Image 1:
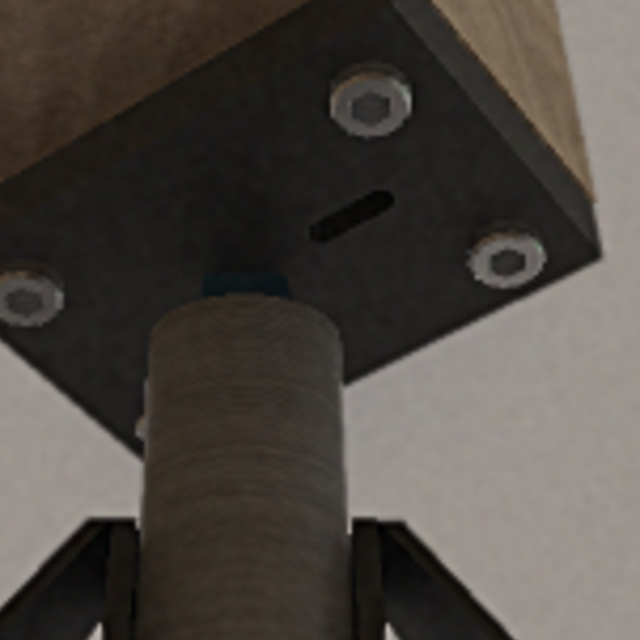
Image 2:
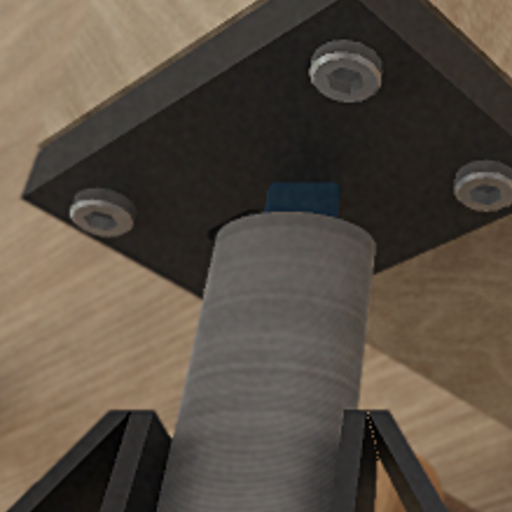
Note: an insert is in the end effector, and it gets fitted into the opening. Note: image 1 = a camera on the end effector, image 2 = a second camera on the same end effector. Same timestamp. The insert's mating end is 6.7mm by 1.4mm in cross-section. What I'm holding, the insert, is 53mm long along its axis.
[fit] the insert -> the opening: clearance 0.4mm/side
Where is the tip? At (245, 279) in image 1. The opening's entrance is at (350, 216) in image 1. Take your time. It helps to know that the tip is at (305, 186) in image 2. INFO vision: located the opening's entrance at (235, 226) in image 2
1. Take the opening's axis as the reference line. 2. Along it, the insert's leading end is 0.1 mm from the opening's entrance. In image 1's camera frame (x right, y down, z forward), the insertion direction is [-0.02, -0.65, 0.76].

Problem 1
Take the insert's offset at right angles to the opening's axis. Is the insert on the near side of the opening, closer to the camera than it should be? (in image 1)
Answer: No
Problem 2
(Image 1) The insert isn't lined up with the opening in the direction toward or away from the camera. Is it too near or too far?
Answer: Too far
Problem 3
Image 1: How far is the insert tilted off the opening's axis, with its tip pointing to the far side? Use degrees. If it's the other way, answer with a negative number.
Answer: 0
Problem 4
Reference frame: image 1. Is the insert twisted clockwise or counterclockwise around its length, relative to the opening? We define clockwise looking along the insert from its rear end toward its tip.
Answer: Clockwise
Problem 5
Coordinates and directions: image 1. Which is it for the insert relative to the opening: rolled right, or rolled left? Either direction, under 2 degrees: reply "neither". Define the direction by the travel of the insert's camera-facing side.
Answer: Right
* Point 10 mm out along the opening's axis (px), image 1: (356, 311)
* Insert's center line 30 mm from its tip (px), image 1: (244, 603)
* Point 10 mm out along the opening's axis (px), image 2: (217, 314)
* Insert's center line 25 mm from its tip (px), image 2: (264, 437)
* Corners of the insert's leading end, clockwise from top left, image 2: (268, 182), (340, 182), (342, 191), (271, 191)
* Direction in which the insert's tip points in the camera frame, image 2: [0.01, -0.79, 0.62]
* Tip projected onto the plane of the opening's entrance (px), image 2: (305, 185)
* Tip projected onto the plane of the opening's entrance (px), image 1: (245, 278)
